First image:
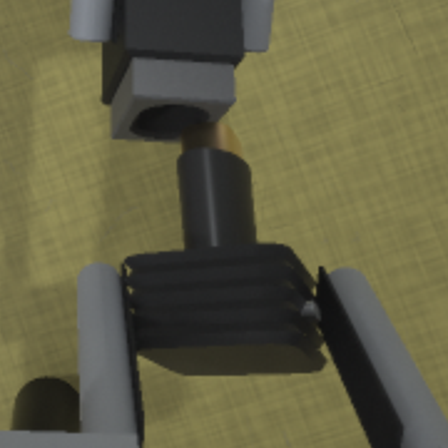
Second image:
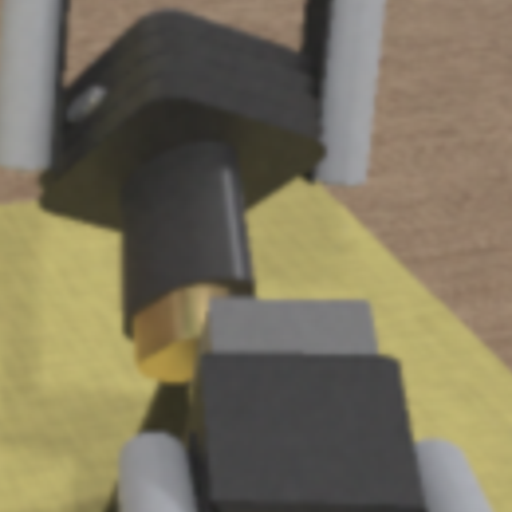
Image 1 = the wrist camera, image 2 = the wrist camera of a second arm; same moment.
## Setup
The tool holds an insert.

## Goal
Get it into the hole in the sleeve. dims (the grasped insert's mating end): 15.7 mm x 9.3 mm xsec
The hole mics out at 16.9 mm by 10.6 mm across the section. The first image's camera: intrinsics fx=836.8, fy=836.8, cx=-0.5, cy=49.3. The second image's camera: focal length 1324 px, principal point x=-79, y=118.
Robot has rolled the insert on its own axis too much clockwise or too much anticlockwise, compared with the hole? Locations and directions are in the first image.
anticlockwise
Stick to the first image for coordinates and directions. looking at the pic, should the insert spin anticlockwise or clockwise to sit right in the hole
clockwise
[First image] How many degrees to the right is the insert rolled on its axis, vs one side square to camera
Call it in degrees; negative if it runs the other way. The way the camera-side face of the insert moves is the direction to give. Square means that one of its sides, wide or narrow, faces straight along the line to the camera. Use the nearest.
-12.9
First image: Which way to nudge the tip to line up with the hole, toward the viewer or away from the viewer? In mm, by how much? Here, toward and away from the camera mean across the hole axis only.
Toward, 7 mm
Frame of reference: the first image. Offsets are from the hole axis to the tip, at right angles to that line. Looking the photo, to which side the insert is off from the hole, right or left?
Right
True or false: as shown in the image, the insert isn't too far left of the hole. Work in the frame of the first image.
True
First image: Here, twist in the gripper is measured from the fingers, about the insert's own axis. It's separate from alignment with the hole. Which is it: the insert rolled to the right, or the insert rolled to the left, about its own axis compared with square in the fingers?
Left
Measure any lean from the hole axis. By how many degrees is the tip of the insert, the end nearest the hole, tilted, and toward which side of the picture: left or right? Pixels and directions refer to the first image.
2.1° to the left
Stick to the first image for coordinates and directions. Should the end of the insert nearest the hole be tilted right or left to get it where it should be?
right
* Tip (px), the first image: x=211, y=138
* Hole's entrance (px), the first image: x=168, y=122
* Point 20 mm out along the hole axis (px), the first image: x=171, y=237
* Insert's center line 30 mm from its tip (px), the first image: x=226, y=308
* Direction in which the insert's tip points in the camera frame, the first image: [0.04, -0.88, 0.48]
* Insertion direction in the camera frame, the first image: [0.05, -0.91, 0.40]
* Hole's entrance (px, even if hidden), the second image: x=273, y=348
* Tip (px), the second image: x=190, y=359
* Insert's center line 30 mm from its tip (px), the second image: x=173, y=140
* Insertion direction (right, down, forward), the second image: [-0.06, 0.79, -0.60]
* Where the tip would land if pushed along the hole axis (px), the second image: x=191, y=365
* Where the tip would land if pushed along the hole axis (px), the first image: x=210, y=134
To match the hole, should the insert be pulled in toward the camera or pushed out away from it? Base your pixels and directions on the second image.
Pulled in
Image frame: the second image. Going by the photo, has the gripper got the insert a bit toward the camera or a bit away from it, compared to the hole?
A bit away from the camera, 3 mm.
